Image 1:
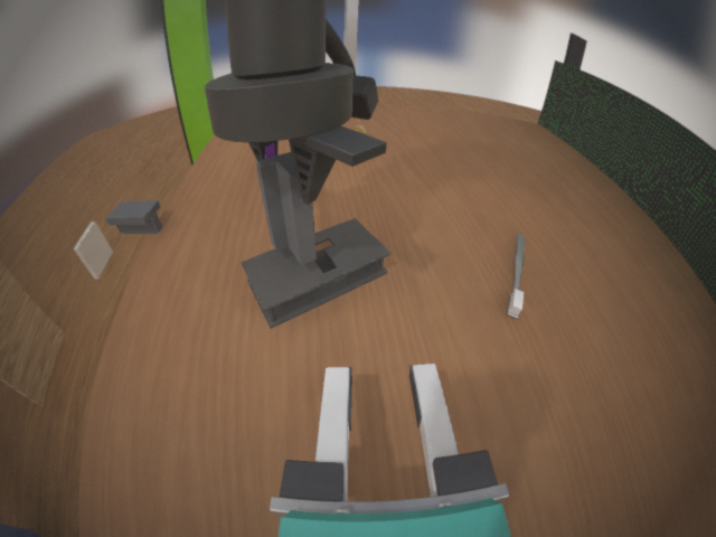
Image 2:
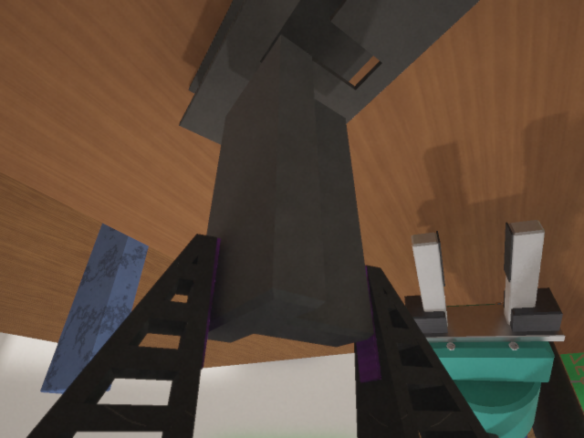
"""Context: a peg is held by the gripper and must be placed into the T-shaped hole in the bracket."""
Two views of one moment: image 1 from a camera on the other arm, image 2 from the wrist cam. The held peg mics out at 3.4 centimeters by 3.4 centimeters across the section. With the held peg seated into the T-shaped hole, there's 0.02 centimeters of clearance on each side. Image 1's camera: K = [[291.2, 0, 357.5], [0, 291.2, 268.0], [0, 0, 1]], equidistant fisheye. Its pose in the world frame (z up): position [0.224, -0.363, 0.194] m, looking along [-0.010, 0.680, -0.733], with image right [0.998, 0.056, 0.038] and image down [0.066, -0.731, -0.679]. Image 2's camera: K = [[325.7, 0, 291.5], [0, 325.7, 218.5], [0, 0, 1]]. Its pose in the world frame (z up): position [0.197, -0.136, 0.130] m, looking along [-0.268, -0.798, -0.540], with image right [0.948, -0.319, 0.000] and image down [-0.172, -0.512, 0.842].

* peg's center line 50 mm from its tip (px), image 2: [295, 233]
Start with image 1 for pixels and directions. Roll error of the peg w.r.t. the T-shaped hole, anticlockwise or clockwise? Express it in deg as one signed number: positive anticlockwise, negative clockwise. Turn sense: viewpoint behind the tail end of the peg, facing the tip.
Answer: 0
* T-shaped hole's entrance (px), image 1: [320, 257]
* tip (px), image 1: [299, 249]
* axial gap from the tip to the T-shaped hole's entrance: 13.3 mm
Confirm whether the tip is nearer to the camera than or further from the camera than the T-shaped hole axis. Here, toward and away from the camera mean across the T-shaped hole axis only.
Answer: nearer
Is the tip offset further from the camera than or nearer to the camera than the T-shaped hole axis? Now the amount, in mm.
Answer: nearer, 2.8 mm
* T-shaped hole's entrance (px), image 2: [331, 49]
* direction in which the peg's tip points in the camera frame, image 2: [0.00, -0.84, 0.54]
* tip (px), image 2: [294, 104]
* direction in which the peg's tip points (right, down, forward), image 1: [-0.04, 0.68, 0.73]
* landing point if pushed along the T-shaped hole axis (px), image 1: [301, 261]
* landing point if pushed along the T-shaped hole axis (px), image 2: [294, 80]
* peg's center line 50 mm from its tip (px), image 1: [292, 195]
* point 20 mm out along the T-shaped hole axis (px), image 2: [336, 87]
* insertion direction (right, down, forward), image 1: [-0.04, 0.68, 0.73]
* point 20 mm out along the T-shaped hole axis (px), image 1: [319, 238]
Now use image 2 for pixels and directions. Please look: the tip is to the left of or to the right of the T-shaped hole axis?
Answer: left
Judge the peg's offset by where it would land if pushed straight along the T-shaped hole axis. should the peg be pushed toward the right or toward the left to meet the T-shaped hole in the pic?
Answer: toward the right
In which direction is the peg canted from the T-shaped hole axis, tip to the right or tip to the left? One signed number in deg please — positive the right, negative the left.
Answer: 0
